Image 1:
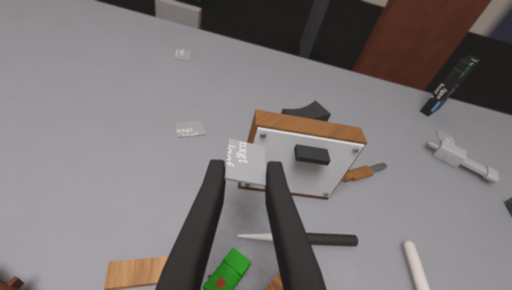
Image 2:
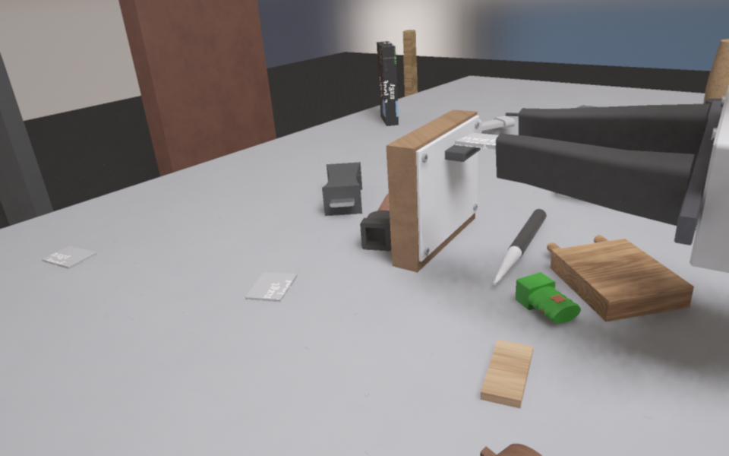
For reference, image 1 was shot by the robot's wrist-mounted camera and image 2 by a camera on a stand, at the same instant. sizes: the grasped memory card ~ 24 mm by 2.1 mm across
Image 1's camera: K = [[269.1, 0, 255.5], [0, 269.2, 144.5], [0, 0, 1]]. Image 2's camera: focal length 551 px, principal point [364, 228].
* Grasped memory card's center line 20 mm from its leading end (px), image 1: [245, 166]
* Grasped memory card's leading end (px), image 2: [464, 138]
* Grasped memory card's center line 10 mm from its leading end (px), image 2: [481, 140]
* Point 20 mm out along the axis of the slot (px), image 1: [317, 180]
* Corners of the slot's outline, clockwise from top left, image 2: [465, 154], [480, 144], [480, 148], [465, 159]
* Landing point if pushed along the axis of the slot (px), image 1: [247, 123]

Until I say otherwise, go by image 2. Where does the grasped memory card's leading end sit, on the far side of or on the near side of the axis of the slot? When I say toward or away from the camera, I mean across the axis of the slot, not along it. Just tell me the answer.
Near side
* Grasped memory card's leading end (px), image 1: [246, 143]
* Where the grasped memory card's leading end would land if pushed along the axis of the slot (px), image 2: [430, 135]

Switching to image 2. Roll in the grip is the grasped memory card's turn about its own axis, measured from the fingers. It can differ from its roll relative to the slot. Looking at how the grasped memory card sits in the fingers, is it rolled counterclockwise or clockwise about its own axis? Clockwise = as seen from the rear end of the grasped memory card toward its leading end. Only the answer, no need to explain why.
Clockwise

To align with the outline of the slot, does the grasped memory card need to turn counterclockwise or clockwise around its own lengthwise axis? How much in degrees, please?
5° counterclockwise
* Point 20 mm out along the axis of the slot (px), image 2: [501, 154]
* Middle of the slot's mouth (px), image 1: [313, 161]

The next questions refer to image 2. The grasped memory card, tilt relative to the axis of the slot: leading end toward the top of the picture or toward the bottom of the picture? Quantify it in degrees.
0°
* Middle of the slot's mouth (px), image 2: [472, 151]
